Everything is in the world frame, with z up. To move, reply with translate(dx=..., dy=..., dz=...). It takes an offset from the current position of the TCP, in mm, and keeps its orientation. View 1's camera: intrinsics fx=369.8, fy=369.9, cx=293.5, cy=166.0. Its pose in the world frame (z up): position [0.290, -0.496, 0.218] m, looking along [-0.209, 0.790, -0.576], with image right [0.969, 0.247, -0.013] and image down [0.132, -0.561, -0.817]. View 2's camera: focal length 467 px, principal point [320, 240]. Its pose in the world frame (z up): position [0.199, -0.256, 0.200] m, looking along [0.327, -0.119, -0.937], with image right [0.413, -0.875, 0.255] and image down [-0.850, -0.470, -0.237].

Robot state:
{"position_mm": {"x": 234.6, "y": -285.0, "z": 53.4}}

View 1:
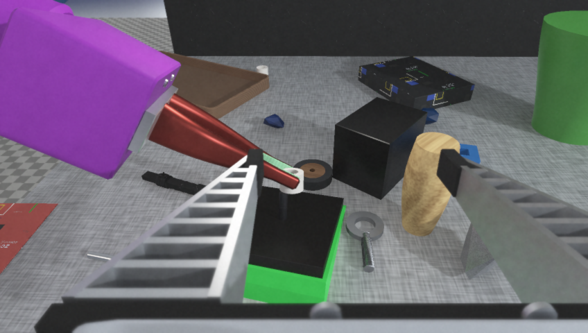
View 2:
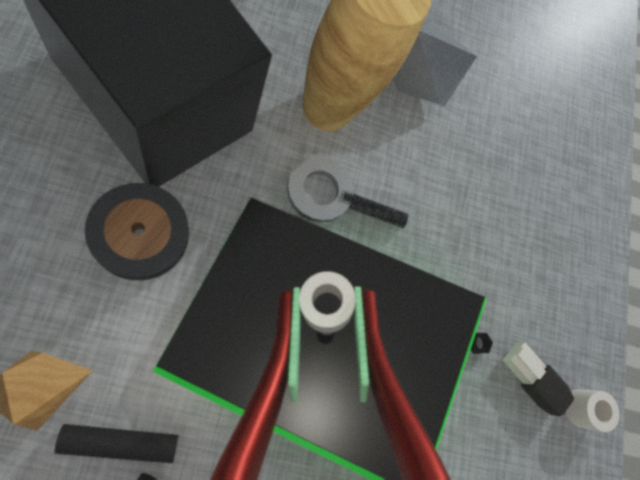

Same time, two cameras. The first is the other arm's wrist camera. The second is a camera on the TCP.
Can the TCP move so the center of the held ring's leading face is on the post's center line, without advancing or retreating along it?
translate(dx=-5.4, dy=-2.2, dz=0.6)
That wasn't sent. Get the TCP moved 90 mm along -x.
translate(dx=-90.0, dy=0.0, dz=0.0)
